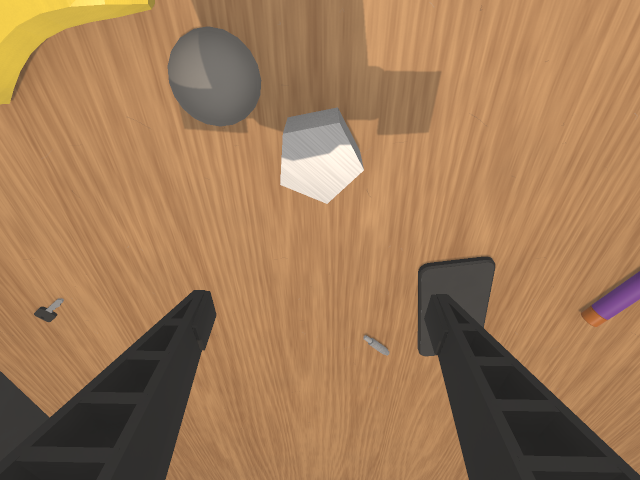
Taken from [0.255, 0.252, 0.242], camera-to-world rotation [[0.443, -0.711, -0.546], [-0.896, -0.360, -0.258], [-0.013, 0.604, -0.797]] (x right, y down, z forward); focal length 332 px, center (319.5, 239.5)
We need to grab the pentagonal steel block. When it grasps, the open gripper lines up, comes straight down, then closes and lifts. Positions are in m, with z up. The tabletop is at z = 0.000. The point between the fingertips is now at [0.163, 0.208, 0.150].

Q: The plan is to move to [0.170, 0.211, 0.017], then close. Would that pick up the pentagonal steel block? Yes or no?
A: Yes

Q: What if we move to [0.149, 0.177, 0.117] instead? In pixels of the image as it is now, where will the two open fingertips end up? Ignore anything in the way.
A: [280, 288] and [443, 290]

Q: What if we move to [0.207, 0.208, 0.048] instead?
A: [281, 122] and [431, 125]

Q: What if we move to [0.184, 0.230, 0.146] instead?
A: [173, 239] and [410, 243]

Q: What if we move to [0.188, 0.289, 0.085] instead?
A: [94, 106] and [283, 108]

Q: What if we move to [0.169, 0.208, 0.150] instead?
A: [218, 292] and [437, 296]

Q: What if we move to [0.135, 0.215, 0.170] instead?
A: [165, 376] and [382, 380]

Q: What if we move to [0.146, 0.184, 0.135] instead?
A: [261, 314] and [438, 317]
